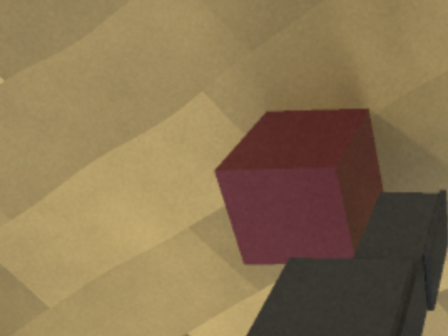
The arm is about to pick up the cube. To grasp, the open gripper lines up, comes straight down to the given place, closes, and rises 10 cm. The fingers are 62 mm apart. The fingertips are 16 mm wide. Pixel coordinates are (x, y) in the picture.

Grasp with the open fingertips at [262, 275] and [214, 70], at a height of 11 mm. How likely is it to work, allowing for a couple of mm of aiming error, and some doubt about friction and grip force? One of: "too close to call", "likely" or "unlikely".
too close to call
